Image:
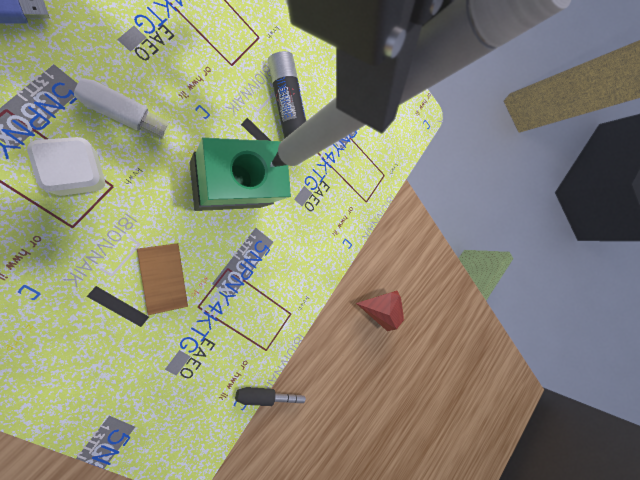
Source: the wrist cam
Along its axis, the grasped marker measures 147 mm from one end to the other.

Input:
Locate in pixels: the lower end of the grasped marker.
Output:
(270, 166)
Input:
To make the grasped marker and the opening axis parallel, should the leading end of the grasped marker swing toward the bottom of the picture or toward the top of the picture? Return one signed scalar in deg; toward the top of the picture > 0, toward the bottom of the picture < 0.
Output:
4
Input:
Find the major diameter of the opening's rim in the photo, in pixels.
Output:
35
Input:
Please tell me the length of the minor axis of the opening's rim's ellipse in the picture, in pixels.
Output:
32
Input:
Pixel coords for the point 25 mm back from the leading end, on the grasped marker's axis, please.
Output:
(288, 154)
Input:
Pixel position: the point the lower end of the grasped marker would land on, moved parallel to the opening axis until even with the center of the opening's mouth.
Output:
(270, 166)
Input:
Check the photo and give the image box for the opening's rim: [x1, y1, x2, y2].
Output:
[232, 153, 265, 186]
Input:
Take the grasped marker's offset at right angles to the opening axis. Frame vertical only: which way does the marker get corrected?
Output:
Toward the bottom
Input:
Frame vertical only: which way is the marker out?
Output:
Toward the top
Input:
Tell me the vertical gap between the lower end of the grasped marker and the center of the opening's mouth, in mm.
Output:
1.3
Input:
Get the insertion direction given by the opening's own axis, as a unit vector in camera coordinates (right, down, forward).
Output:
[-0.45, -0.01, 0.89]
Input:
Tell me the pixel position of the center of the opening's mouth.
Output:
(249, 170)
